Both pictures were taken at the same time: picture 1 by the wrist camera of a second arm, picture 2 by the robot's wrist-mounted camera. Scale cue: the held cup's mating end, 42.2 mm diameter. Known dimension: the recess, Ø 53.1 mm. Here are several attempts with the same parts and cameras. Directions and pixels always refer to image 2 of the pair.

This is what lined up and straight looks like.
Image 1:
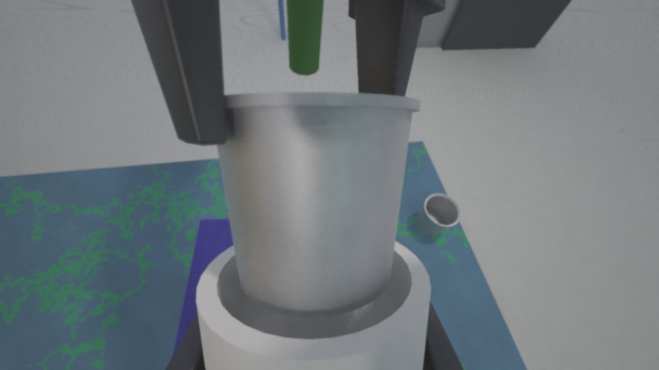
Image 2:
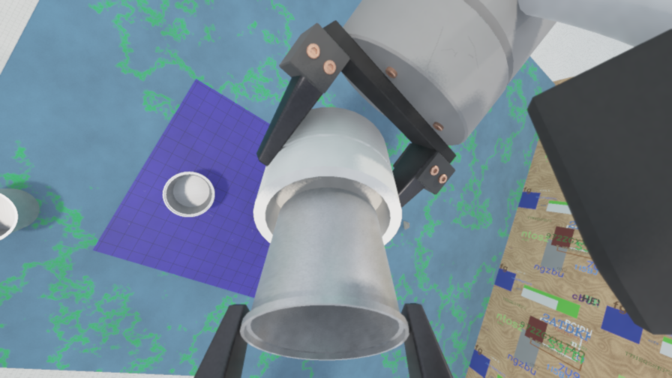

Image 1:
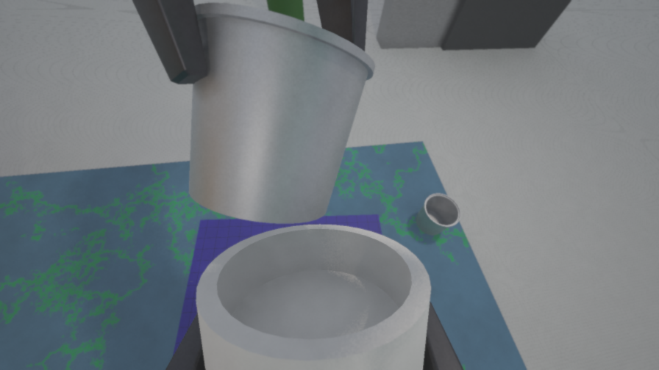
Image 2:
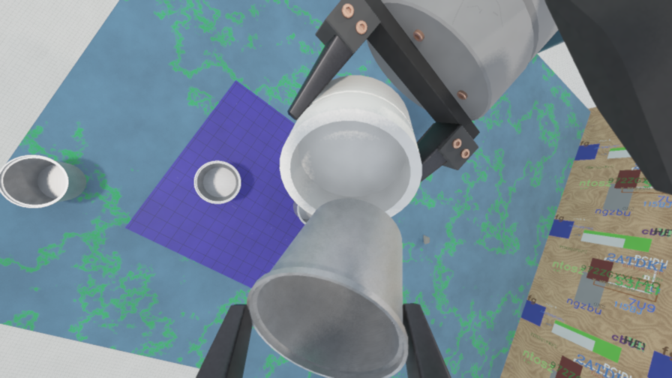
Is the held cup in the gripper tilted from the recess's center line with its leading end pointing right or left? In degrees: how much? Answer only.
Right, 10°
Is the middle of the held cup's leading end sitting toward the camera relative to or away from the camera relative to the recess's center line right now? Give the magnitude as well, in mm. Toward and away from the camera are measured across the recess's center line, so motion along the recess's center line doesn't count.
Away, 21 mm
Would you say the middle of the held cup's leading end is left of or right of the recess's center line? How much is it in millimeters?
Right, 4 mm

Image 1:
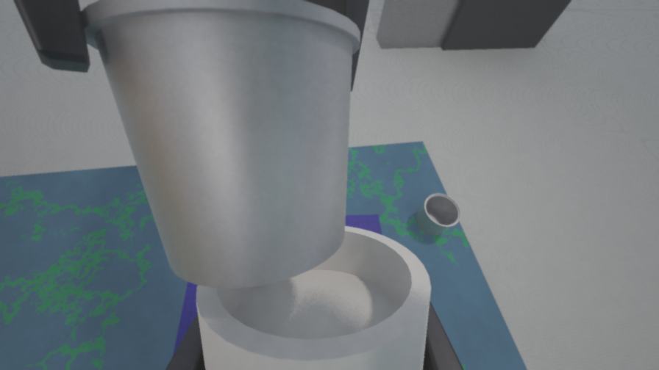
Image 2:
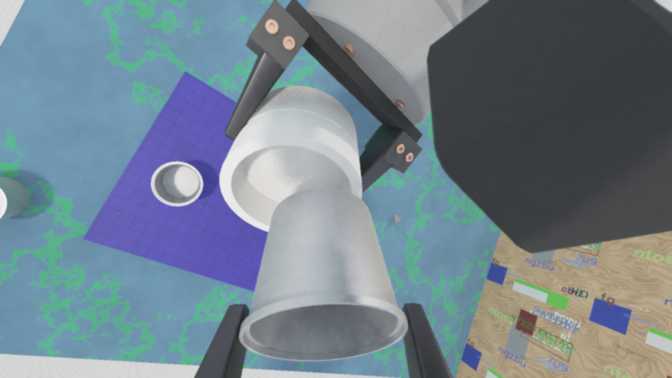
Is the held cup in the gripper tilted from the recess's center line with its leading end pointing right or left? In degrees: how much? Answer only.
Left, 3°
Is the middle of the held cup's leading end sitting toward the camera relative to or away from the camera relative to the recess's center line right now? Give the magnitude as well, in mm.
Away, 3 mm
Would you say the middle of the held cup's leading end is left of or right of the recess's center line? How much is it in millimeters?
Right, 14 mm

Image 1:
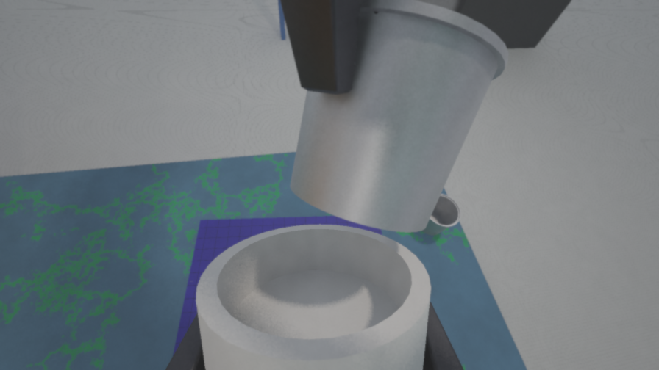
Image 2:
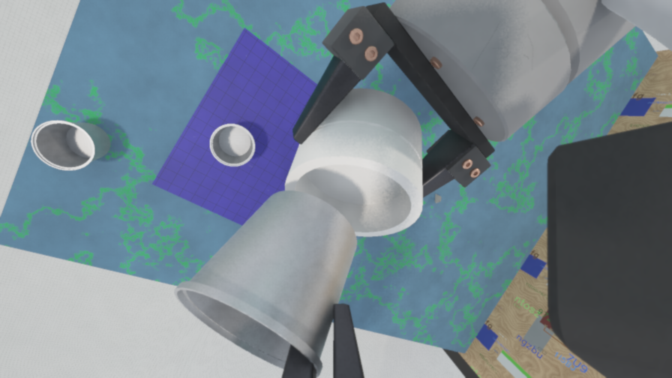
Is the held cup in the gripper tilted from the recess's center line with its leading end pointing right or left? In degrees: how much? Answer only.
Right, 13°
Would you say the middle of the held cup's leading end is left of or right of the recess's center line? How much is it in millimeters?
Left, 15 mm
